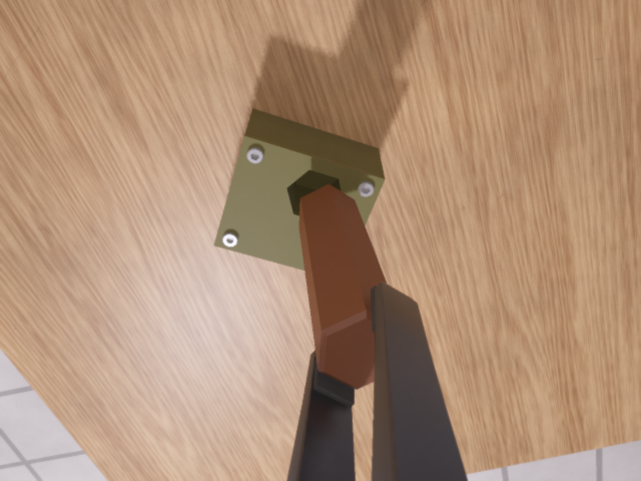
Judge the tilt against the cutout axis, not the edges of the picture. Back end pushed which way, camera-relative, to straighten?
Away from the camera.

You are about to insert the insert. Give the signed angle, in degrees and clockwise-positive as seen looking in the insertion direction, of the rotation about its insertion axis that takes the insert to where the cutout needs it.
-15.7°

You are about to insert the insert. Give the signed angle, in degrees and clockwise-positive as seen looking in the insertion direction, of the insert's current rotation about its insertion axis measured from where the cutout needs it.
+15.7°

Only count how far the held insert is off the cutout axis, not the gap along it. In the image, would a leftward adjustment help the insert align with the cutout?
Yes

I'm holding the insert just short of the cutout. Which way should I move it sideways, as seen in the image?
Left.

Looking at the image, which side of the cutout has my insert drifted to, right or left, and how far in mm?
Right, 3.9 mm

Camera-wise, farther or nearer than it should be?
Farther

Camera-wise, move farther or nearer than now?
Nearer

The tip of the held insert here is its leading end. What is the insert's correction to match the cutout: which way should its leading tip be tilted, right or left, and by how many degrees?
Right, 5.1 degrees

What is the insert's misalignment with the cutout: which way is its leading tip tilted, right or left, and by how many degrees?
Left, 5.1 degrees
